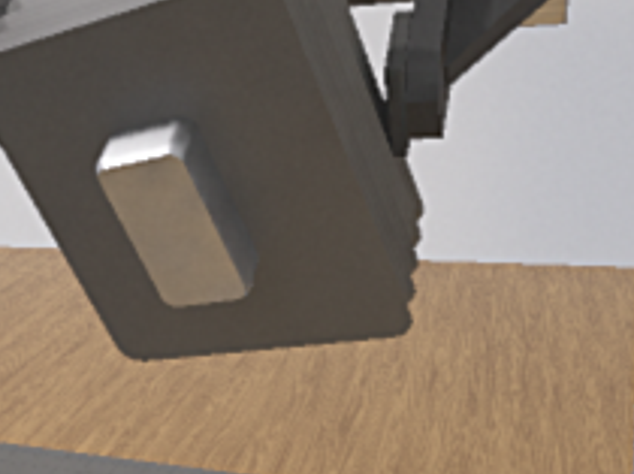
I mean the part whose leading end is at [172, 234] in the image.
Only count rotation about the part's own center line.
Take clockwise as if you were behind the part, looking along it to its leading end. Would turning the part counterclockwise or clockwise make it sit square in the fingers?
counterclockwise
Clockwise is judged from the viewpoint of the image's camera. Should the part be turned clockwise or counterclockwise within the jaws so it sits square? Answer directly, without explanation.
clockwise
